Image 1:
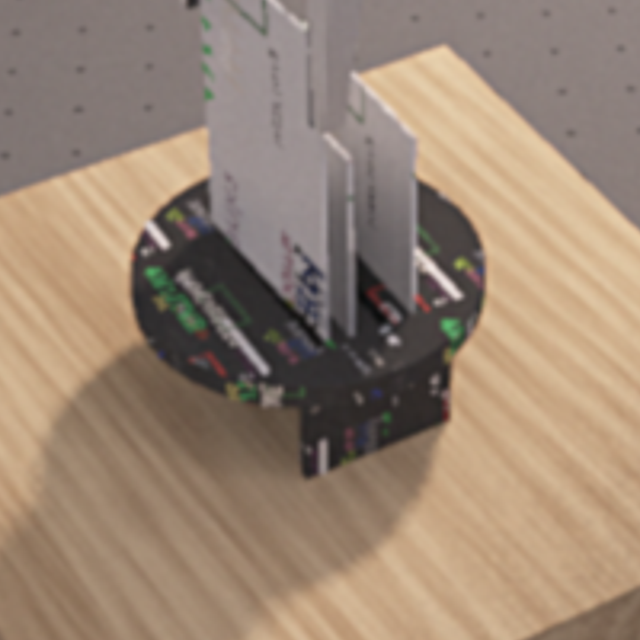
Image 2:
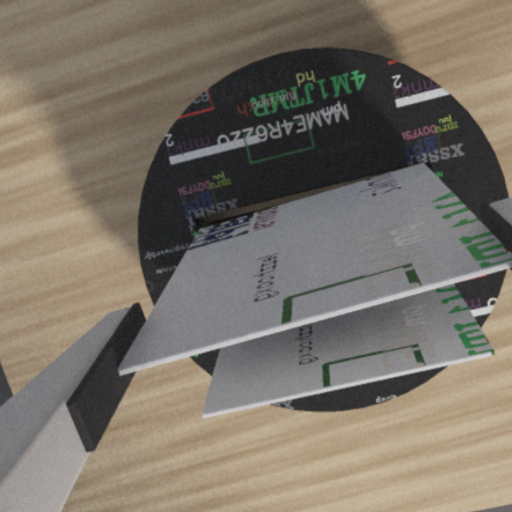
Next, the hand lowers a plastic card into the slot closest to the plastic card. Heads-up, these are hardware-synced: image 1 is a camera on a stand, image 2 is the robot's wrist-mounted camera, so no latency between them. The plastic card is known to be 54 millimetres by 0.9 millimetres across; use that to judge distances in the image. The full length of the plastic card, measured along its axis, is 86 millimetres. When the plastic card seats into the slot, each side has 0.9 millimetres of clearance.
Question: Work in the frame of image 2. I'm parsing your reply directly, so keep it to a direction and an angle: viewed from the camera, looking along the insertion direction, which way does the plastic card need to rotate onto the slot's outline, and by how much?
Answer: clockwise 3°
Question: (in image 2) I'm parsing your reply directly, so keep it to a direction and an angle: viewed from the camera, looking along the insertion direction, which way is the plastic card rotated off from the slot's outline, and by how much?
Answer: counterclockwise 3°
